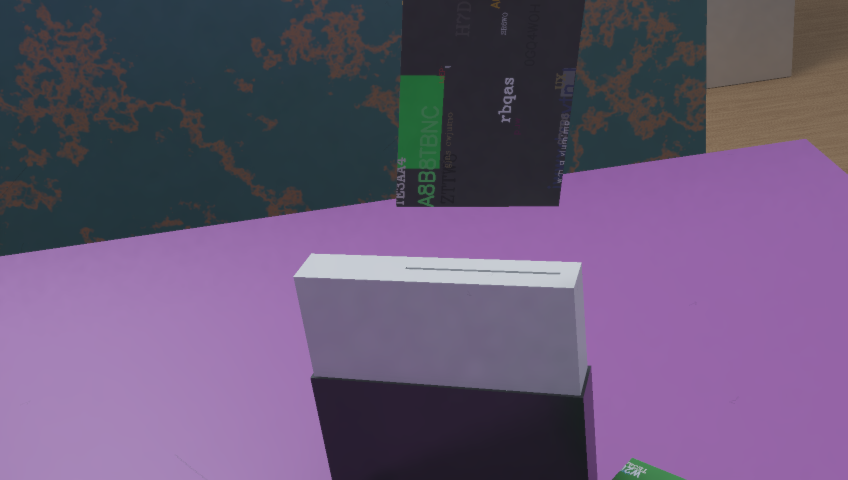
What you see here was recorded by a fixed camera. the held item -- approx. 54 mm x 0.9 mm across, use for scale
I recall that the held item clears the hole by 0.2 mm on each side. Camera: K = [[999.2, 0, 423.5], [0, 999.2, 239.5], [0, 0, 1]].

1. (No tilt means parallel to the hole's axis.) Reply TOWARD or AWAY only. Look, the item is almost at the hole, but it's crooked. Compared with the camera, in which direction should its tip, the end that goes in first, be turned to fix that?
TOWARD
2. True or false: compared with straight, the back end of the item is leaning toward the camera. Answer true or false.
true
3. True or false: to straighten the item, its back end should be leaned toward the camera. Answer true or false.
false
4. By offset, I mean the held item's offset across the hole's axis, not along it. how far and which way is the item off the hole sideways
1.3 mm right
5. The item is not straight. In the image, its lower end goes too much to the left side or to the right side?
left
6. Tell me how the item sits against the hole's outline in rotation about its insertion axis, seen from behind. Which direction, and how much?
Counterclockwise, 21 degrees
